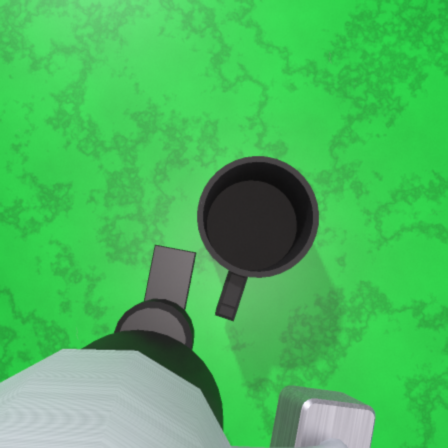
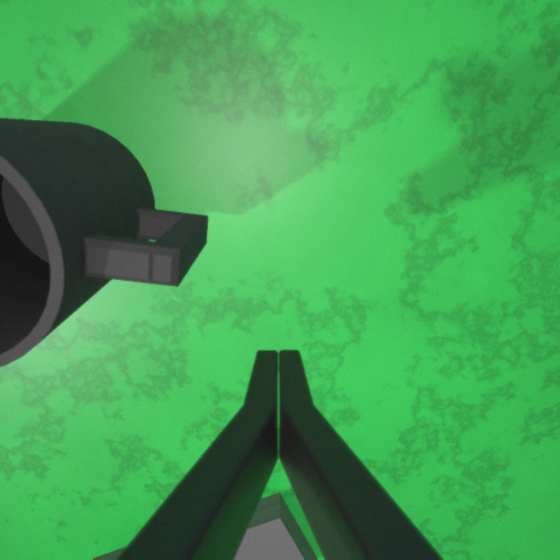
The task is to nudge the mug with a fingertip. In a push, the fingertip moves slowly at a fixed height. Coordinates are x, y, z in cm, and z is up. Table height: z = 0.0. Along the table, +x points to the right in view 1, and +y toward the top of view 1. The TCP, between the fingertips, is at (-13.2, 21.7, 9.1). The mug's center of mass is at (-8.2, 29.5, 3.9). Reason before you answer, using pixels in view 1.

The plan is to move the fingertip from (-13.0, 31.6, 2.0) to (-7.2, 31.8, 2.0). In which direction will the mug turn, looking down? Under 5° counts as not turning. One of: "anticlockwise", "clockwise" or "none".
Center of mass: (251, 231)
Path: (180, 201) to (265, 199)
Looking along the push, its line passes 2.3 cm left of the center of mass.
Pushing on the left turns it clockwise.
Answer: clockwise
